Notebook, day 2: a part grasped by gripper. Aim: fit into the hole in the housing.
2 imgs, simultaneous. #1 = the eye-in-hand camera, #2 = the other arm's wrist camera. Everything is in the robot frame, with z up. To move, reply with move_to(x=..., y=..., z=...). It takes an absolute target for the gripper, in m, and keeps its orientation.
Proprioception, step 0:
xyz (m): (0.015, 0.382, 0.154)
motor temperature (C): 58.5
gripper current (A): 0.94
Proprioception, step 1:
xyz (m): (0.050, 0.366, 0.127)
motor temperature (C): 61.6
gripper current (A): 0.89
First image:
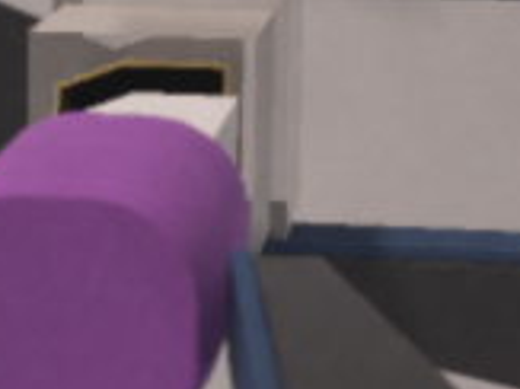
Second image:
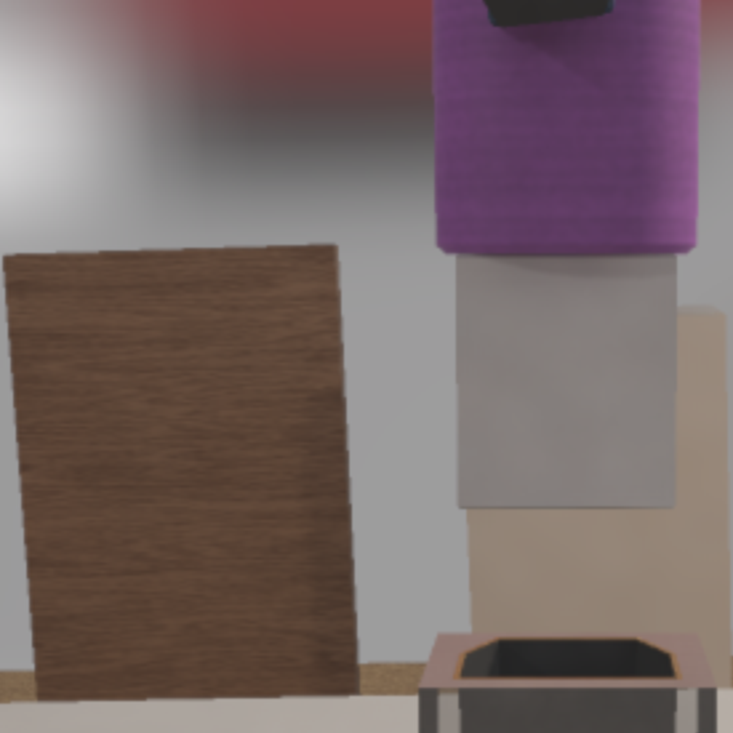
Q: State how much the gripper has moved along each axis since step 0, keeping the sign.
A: (0.035, -0.016, -0.027)
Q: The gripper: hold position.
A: move_to(x=0.050, y=0.366, z=0.127)
